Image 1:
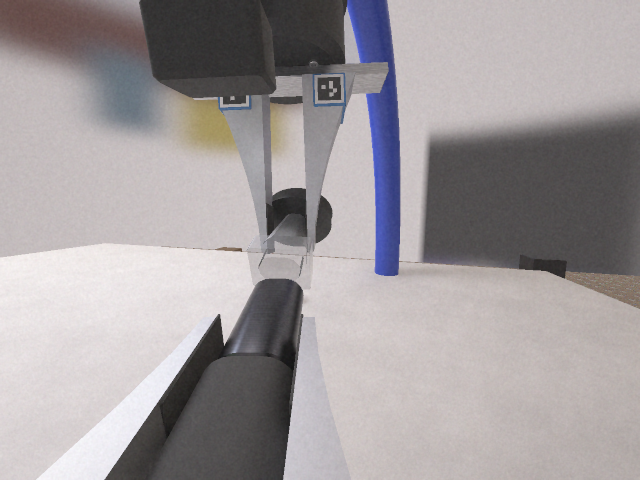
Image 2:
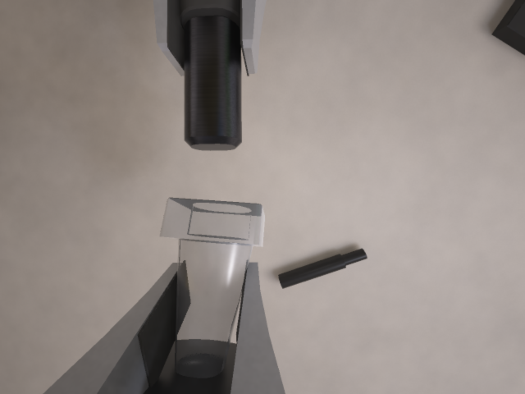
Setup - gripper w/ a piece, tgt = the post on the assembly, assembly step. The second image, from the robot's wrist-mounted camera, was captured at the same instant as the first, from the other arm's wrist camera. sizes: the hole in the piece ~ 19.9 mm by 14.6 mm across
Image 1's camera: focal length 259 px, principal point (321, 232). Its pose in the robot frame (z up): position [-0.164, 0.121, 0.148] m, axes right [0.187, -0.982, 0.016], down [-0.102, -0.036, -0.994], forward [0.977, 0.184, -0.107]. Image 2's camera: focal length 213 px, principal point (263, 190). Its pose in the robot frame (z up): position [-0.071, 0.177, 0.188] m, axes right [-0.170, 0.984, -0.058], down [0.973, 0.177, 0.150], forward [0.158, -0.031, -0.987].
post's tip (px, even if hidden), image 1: (278, 292)
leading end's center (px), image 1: (279, 270)
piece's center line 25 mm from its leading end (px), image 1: (289, 240)
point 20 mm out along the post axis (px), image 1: (285, 271)
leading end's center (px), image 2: (222, 208)
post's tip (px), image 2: (213, 147)
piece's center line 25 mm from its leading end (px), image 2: (211, 287)
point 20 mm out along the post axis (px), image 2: (213, 205)
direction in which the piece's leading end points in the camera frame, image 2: [0.08, -0.96, 0.28]
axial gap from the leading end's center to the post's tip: 20.9 mm
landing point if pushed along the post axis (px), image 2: (222, 147)
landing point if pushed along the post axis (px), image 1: (271, 292)
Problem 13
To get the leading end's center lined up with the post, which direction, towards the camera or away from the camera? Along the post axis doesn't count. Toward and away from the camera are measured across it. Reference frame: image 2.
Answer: away
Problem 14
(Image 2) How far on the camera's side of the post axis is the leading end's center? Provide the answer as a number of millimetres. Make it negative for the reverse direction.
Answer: 0.9
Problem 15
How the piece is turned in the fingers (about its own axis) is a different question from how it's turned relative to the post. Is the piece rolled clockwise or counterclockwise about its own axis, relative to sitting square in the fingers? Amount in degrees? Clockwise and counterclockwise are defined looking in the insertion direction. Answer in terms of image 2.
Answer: 2° counterclockwise
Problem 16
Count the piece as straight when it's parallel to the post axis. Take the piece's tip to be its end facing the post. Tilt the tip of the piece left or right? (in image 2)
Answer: Left
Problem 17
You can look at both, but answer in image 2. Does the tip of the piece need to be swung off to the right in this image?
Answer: No.
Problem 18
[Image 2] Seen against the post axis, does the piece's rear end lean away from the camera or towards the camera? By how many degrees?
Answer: 13° towards
